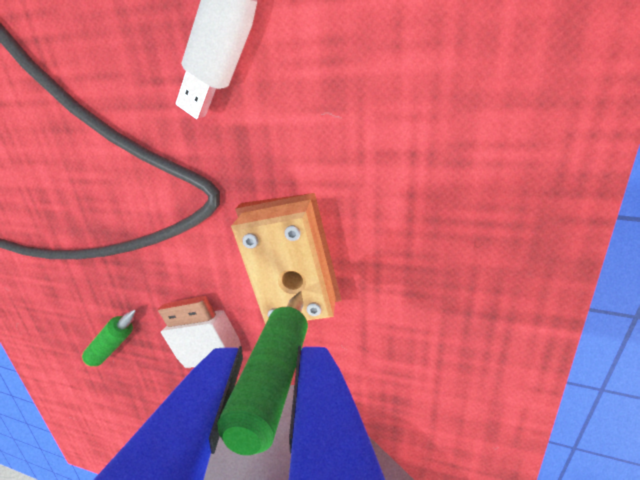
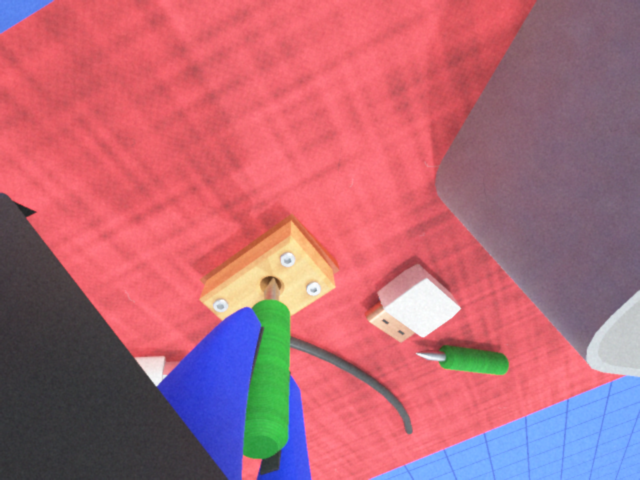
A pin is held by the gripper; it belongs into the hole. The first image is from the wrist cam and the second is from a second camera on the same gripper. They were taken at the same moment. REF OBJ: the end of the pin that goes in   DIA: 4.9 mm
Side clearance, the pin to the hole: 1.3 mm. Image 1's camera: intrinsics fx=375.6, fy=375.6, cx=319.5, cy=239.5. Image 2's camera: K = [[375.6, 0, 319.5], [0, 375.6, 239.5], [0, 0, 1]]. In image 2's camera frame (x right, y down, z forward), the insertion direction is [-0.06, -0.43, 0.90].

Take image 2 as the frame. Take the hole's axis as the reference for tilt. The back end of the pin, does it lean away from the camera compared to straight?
Yes

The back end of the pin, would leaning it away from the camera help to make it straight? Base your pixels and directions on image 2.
No

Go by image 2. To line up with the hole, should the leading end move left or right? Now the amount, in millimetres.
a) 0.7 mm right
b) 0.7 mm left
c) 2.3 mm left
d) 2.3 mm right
b

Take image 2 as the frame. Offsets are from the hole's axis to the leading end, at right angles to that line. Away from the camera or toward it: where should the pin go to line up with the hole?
Away from it
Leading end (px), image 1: (300, 291)
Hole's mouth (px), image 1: (291, 282)
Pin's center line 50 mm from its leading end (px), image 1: (253, 410)
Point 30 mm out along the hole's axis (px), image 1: (272, 340)
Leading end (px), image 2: (273, 279)
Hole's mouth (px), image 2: (270, 287)
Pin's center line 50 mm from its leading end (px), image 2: (261, 413)
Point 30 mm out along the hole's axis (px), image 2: (263, 348)
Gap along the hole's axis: 1.4 mm
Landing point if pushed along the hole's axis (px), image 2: (273, 276)
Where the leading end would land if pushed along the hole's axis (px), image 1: (301, 289)
